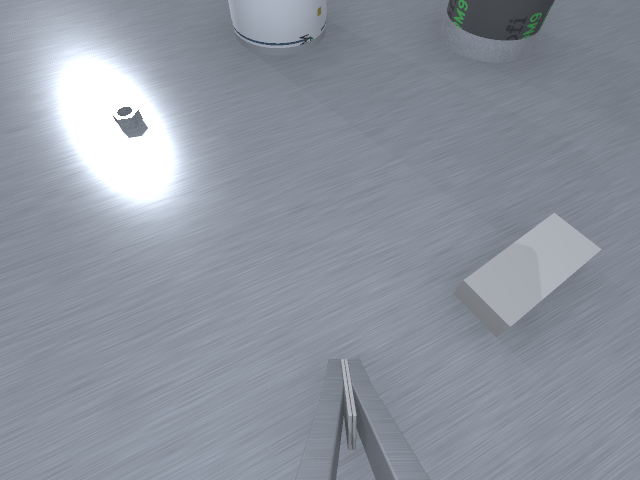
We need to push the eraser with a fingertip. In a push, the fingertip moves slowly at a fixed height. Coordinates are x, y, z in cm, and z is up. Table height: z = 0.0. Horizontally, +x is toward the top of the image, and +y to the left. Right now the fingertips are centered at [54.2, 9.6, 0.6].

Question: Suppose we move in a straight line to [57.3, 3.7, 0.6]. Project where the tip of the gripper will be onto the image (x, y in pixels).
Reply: [485, 294]

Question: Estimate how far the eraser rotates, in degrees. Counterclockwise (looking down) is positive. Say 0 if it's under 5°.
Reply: 0

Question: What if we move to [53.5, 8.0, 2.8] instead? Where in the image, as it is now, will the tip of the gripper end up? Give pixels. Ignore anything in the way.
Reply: [402, 381]

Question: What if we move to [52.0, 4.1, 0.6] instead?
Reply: [512, 443]
